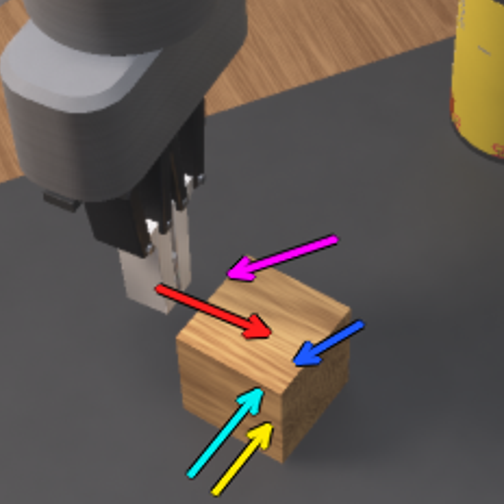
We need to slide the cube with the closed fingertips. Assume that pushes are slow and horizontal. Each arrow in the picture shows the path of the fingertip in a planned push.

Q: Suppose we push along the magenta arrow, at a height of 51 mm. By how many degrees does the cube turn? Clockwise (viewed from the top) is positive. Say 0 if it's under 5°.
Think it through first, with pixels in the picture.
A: The push goes from (334, 239) to (232, 274).
In the picture, it goes mostly left.
The center of mass is at (265, 359). Projected to the push's height, it's at (263, 328).
The push's line passes above the center of mass.
Pushing left, above the center of mass, turns it counterclockwise.
Answer: -30
